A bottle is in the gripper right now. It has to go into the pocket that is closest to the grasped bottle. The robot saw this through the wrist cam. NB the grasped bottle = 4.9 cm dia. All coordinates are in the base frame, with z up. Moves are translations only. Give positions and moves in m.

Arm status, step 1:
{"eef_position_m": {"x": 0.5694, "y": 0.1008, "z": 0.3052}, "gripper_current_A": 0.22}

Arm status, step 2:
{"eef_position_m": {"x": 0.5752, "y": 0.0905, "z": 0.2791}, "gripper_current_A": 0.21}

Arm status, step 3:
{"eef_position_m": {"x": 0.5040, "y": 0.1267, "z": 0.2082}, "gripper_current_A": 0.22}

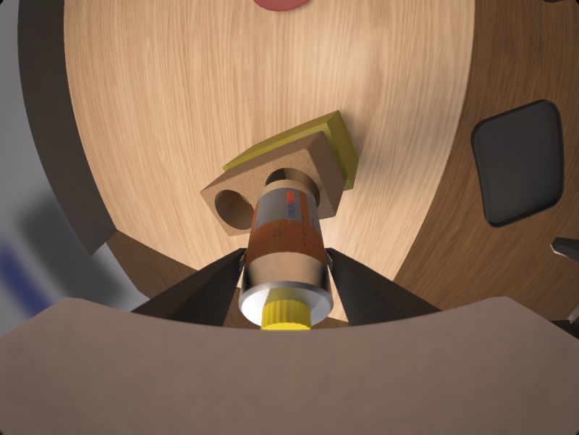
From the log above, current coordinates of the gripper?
{"x": 0.5040, "y": 0.1267, "z": 0.2082}
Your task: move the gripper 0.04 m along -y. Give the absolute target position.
{"x": 0.5040, "y": 0.0867, "z": 0.2082}
